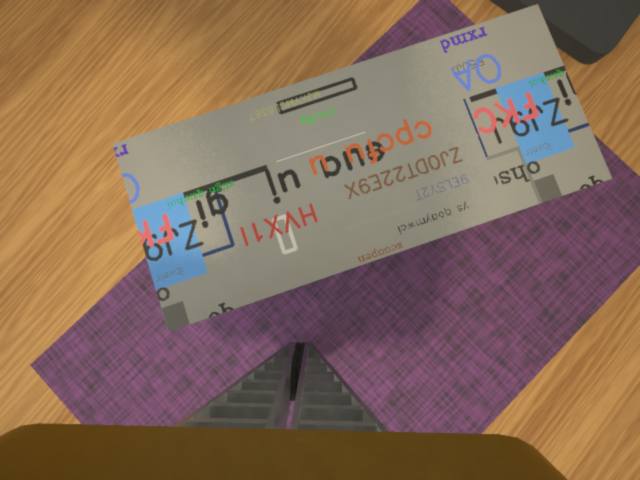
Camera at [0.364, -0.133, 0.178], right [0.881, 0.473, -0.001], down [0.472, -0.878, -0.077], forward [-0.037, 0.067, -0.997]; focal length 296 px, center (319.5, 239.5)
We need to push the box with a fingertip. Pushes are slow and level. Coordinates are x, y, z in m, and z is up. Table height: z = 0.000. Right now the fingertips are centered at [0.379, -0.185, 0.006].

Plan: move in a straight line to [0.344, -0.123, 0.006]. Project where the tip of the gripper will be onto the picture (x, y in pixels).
[297, 230]

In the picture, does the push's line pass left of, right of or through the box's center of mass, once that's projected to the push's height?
Left of it

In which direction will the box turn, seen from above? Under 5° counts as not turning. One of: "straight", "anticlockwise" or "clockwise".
clockwise
